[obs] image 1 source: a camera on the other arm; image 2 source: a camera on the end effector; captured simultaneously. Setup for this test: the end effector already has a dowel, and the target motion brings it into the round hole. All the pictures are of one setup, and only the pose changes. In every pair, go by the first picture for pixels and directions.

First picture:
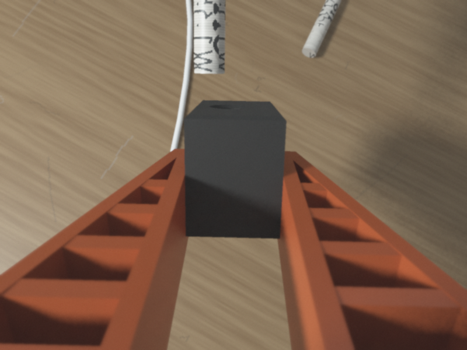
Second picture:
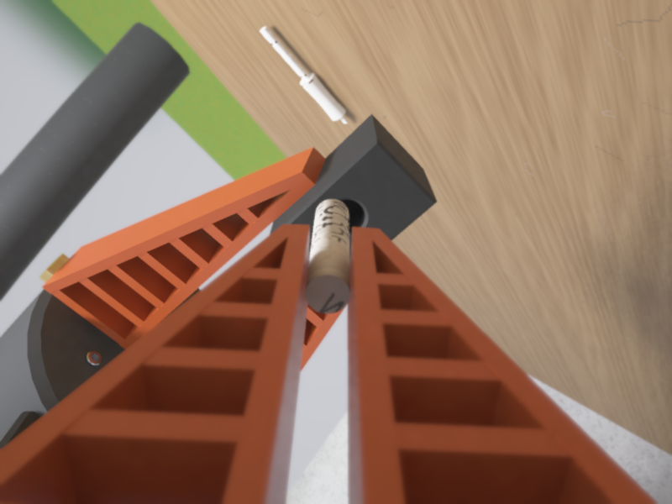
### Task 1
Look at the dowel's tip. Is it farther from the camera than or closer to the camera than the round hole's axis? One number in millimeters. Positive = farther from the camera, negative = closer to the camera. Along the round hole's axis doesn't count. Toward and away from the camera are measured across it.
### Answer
0.5

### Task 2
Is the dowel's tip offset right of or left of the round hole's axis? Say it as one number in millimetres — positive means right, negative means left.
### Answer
-5.1

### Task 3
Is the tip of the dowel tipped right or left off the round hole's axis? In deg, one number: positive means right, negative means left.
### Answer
0
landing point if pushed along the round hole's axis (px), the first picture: [209, 106]

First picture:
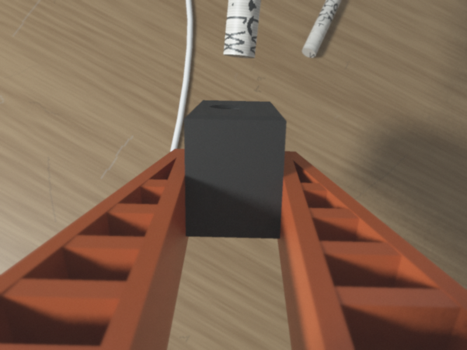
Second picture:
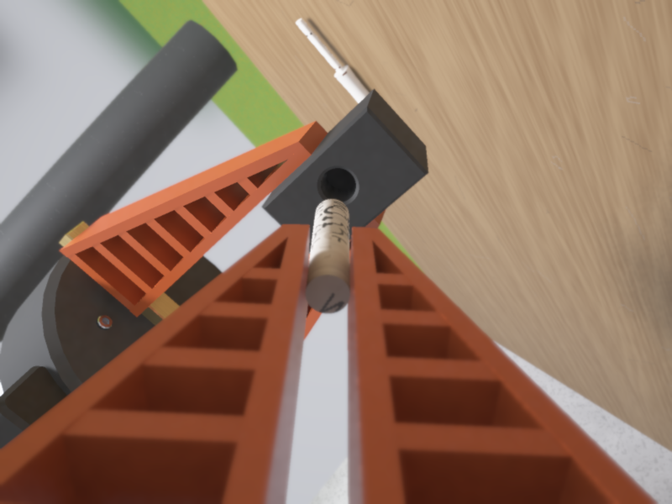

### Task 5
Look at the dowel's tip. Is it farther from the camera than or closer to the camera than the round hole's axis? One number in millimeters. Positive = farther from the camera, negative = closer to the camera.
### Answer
-1.9

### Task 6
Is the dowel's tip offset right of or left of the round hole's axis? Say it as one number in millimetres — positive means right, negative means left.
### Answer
2.1

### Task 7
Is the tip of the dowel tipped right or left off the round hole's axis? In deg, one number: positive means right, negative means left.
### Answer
-5
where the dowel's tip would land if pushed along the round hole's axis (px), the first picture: [237, 107]
